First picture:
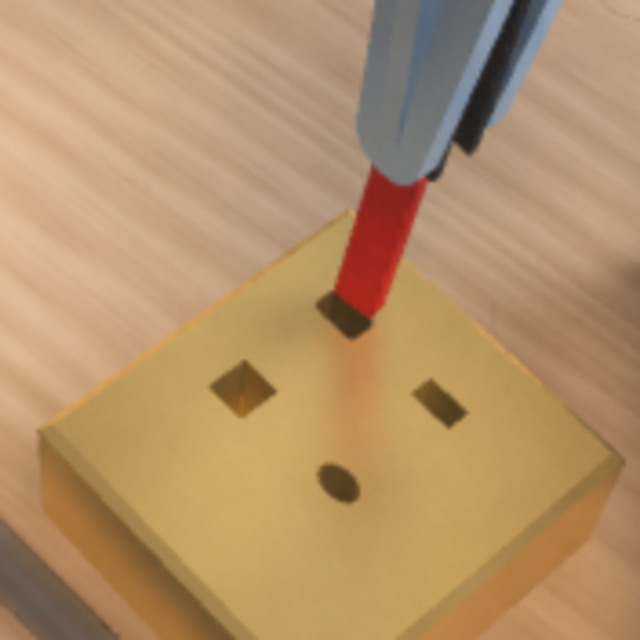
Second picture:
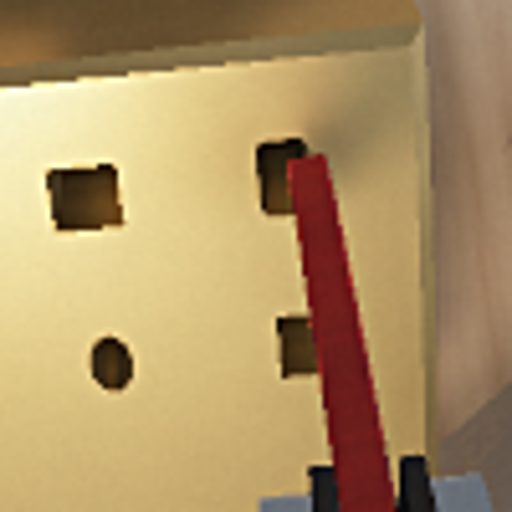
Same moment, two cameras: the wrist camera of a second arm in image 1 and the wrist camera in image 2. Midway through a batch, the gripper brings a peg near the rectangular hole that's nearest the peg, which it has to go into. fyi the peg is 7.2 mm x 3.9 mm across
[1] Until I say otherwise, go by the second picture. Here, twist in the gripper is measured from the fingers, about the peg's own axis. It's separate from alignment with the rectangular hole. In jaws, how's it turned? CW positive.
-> -8.4°

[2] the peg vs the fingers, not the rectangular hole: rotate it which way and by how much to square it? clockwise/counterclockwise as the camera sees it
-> clockwise, 8.4°

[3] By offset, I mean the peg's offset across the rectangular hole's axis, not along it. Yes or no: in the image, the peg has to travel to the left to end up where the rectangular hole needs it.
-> Yes

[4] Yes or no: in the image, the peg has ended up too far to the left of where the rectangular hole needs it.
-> No

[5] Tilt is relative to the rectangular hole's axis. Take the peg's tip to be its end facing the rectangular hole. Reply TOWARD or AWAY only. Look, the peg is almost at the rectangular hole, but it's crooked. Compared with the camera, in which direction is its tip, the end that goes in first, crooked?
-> TOWARD

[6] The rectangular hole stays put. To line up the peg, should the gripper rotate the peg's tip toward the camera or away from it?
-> Rotate the tip 5.0° away from the camera.

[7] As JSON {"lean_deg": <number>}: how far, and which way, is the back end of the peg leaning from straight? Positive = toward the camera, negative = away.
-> {"lean_deg": -5.0}

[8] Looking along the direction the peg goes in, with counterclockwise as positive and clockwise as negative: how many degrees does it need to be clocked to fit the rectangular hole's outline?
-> -8.4°

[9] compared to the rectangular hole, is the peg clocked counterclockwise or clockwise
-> counterclockwise
